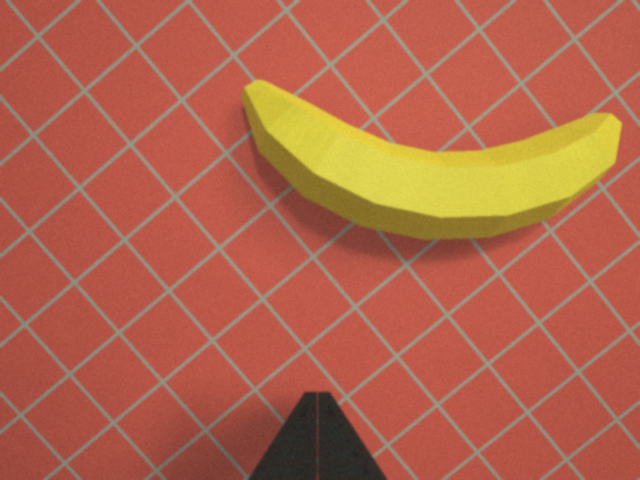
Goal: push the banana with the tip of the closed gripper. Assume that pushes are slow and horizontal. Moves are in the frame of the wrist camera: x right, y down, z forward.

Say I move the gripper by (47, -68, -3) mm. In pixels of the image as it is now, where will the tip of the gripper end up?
(462, 200)

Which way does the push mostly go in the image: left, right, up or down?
up

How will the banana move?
It slides, and turns counterclockwise by about 20° (seen from above).

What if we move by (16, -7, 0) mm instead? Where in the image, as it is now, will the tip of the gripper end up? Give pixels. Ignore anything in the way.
(365, 388)

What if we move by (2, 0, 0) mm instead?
(324, 408)

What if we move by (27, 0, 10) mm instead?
(392, 394)

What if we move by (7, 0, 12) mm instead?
(336, 391)
